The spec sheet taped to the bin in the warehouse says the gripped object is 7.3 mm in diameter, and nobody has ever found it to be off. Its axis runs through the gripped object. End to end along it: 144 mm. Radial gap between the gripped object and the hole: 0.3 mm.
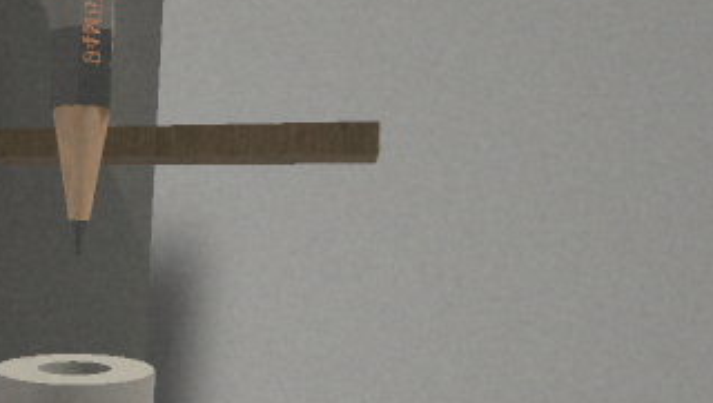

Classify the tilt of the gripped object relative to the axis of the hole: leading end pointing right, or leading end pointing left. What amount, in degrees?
Left, 1°
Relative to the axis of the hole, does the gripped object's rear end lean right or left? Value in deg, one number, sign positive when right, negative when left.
1
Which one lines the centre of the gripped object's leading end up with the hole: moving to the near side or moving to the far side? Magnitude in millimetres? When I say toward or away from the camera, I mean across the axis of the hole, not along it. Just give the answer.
Near side, 4.4 mm
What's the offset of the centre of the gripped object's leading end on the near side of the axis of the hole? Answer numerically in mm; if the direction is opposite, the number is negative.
-4.4
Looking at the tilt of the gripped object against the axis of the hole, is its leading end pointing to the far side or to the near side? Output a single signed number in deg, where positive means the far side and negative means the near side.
-2
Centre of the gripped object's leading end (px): [78, 256]
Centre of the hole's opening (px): [74, 367]
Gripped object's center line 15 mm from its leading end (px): [81, 118]
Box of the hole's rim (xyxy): [37, 361, 111, 375]
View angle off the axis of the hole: 79°
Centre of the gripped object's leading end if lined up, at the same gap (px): [75, 258]
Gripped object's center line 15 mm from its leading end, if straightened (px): [79, 117]
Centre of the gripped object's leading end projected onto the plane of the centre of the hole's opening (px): [77, 360]
